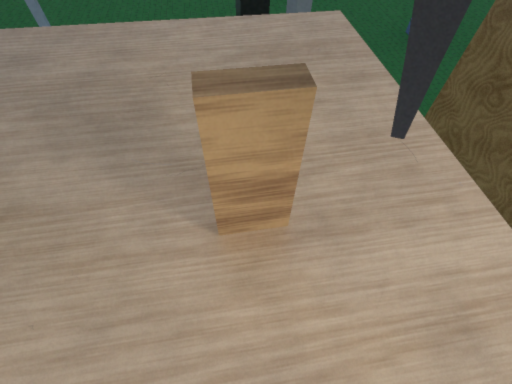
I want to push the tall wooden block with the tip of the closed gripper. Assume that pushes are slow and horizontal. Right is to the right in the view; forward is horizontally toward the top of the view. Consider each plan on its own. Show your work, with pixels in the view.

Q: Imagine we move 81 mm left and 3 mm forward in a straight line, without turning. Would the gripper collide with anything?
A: Path of the gripper's tip: (398, 132) to (236, 126)
Height above the table: 107 mm to 107 mm
After 39 mm, a finger hits the tall wooden block at (316, 86).
Answer: Yes

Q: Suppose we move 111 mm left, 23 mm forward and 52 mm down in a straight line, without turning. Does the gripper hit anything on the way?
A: Path of the gripper's tip: (398, 132) to (197, 164)
Height above the table: 107 mm to 55 mm
After 36 mm, a finger hits the tall wooden block at (316, 86).
Answer: Yes.

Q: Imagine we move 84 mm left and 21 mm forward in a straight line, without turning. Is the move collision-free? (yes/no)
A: Path of the gripper's tip: (398, 132) to (231, 104)
Height above the table: 107 mm to 107 mm
After 36 mm, a finger hits the tall wooden block at (316, 86).
Answer: no
